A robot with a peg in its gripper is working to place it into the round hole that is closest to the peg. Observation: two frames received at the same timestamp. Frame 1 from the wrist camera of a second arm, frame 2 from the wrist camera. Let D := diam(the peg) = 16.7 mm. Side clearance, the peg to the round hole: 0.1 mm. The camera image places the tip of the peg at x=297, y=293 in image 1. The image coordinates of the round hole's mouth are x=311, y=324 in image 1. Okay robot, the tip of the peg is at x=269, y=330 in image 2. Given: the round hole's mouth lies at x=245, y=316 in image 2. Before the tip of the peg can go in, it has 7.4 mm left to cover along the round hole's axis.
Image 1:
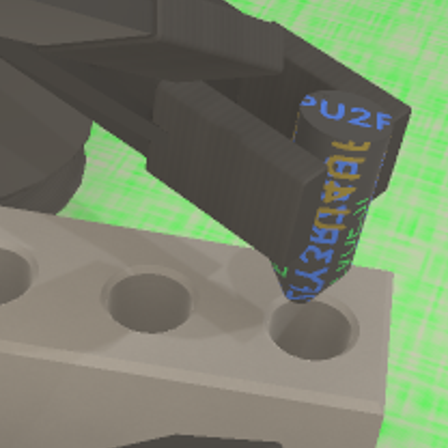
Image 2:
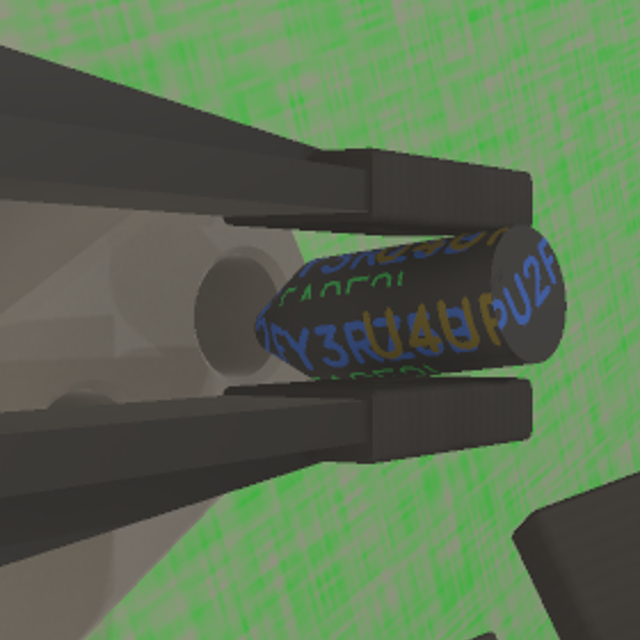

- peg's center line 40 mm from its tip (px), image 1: x=345, y=120
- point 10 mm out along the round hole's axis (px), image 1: x=318, y=288
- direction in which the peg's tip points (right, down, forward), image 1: [-0.22, 0.78, 0.59]
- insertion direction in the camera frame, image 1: [-0.14, 0.74, 0.66]
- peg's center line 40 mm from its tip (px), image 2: x=522, y=295
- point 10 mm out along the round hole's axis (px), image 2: x=301, y=316
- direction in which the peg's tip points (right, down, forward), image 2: [-0.85, 0.11, 0.51]
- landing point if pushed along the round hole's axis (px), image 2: x=228, y=329
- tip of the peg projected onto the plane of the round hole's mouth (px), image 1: x=292, y=320

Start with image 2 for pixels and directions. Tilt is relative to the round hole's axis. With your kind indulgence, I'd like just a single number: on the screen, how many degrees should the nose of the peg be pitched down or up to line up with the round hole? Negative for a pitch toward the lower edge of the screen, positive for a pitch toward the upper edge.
+7°

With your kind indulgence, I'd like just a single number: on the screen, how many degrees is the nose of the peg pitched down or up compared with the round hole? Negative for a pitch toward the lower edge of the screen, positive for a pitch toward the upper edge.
-7°

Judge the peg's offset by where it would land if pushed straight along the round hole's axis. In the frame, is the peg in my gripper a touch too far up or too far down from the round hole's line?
down

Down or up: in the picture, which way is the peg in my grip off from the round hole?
down

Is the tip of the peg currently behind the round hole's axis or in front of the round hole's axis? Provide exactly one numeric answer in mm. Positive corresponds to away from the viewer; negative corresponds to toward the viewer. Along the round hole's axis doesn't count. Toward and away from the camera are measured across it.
-3.3

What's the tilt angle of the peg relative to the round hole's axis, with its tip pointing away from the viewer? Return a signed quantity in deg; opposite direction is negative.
-1
